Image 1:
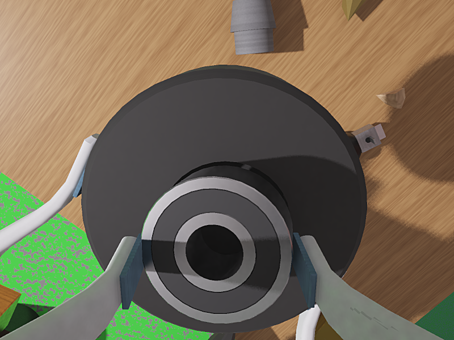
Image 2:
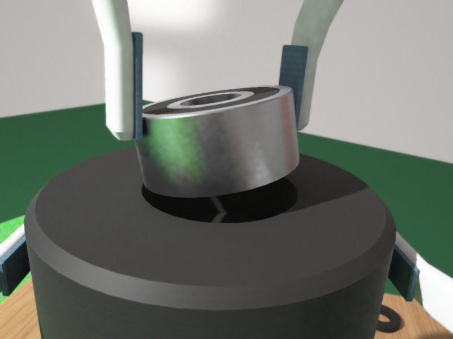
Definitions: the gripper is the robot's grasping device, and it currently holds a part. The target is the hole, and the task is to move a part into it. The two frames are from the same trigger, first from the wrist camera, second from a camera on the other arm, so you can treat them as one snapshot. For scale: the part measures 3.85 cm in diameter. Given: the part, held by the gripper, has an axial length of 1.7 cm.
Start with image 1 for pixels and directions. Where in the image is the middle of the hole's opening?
(225, 223)
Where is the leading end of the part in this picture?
(225, 230)
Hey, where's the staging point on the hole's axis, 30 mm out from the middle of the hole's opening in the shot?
(222, 279)
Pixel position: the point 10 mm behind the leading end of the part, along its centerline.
(219, 243)
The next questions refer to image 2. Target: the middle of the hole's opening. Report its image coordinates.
(220, 186)
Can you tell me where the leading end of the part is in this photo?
(221, 167)
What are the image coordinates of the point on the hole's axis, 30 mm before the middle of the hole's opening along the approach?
(224, 65)
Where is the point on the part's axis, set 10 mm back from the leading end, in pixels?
(215, 127)
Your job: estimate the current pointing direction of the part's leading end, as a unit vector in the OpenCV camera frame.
[0.14, 0.94, 0.30]
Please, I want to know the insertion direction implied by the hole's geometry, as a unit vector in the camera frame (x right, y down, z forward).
[-0.04, 0.94, 0.34]
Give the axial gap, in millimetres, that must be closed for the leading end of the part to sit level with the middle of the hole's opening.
5.3 mm
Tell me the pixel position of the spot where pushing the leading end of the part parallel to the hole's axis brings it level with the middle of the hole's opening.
(220, 186)
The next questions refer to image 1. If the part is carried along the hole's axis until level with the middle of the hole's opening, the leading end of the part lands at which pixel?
(226, 223)
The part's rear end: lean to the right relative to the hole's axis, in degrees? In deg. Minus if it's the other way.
-9
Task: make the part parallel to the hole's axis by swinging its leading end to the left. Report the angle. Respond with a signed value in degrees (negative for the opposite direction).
9
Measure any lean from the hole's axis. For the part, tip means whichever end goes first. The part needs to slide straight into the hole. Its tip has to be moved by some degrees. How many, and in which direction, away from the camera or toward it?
7 degrees, toward the camera.
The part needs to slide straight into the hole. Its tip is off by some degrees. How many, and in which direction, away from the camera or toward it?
7 degrees, away from the camera.
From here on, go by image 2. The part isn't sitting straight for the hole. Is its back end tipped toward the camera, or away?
Away
